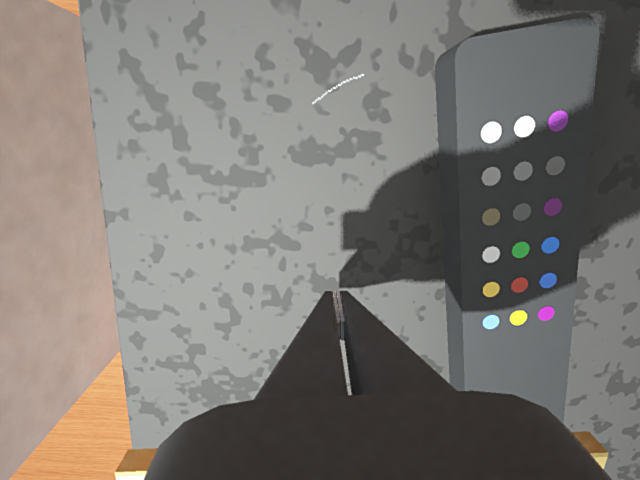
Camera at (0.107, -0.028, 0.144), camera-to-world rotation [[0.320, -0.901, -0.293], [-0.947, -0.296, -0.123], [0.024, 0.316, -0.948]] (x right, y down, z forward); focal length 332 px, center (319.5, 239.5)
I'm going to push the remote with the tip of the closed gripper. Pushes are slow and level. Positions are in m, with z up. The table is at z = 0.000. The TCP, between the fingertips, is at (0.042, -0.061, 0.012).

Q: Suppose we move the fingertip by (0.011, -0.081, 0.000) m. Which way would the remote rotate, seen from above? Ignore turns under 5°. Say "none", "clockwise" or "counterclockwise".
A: counterclockwise

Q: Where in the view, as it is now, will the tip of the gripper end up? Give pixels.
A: (506, 325)

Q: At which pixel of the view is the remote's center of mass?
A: (506, 267)

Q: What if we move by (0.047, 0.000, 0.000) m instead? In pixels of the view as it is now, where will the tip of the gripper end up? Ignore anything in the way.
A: (374, 201)
